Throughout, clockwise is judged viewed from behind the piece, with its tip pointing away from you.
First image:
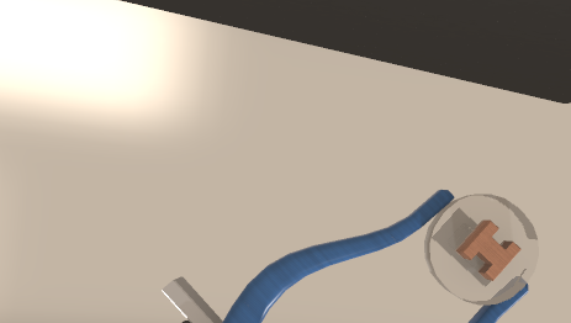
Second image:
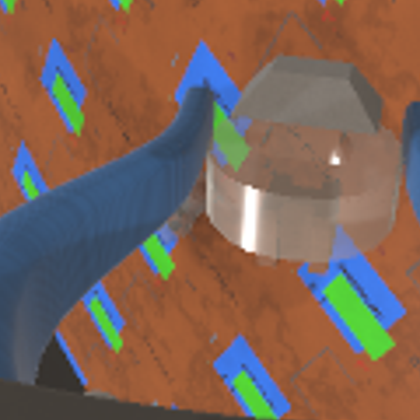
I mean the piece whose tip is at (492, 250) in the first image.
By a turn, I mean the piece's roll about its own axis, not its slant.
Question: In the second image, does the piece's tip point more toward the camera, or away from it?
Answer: Away
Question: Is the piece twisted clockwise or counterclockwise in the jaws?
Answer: Clockwise
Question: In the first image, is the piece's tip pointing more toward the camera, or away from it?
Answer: Toward
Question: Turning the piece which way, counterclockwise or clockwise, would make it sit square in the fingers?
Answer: Counterclockwise
